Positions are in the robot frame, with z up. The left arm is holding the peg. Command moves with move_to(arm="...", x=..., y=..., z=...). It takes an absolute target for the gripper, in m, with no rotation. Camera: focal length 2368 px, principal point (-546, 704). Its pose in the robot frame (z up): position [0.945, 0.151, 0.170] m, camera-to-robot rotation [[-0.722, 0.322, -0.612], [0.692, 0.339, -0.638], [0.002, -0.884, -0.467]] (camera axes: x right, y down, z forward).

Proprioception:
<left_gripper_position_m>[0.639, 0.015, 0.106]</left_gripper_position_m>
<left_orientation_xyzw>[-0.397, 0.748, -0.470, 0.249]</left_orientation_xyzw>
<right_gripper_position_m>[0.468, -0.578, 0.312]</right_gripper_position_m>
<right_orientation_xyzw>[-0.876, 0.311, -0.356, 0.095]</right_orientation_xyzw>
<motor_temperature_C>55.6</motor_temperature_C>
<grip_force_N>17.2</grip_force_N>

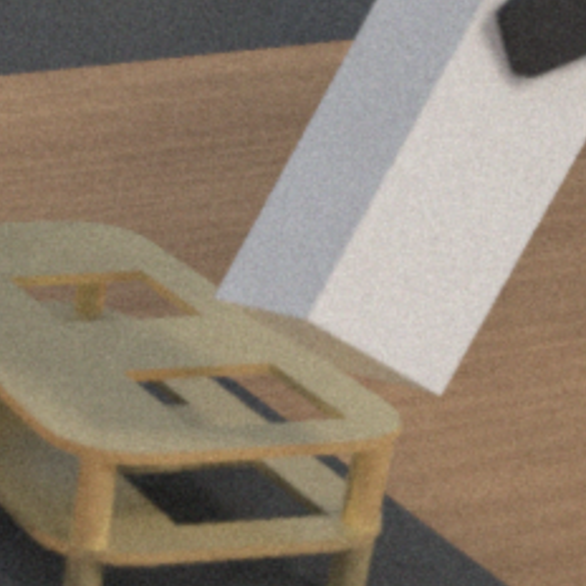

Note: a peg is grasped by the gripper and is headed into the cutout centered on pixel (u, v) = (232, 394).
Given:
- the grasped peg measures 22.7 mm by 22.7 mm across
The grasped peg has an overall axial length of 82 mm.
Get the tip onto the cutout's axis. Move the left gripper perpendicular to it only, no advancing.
move_to(arm="left", x=0.628, y=-0.002, z=0.106)
